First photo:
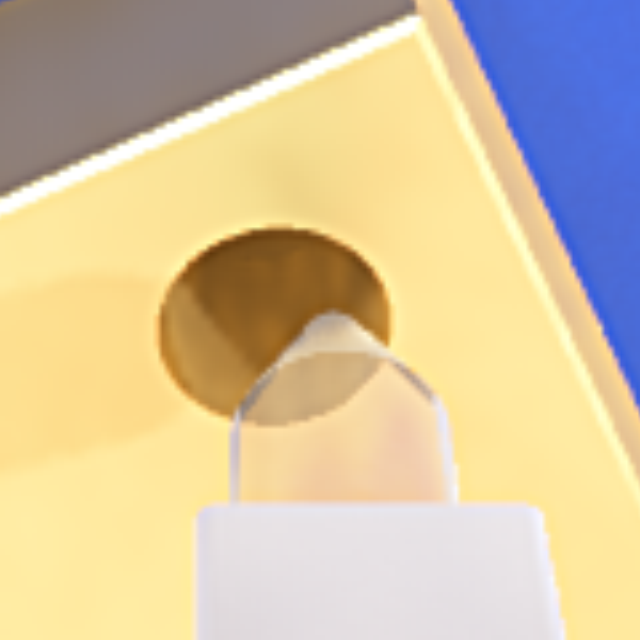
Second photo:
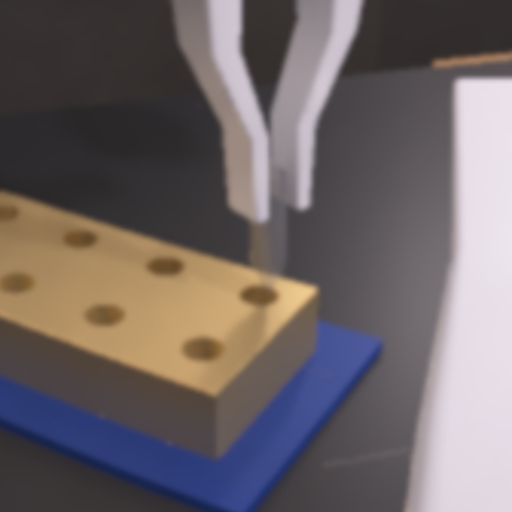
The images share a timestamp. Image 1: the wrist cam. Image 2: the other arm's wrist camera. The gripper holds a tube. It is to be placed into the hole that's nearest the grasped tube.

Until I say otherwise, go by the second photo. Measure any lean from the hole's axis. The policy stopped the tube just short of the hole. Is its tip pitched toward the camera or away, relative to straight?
Its tip is pitched toward the camera.
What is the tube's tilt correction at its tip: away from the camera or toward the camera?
The tip needs 2° away from the camera.
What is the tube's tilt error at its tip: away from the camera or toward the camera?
The tip is off by 2° toward the camera.
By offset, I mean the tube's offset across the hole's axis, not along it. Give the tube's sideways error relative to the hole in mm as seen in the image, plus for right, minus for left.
+3 mm
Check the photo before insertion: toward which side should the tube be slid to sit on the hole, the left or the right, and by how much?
The left, 3 mm
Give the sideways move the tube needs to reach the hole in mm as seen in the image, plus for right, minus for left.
-3 mm
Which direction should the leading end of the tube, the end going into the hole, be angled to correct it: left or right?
left
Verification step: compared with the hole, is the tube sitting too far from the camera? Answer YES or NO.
NO
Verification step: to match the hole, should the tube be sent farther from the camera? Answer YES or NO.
YES
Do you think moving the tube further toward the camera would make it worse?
Yes
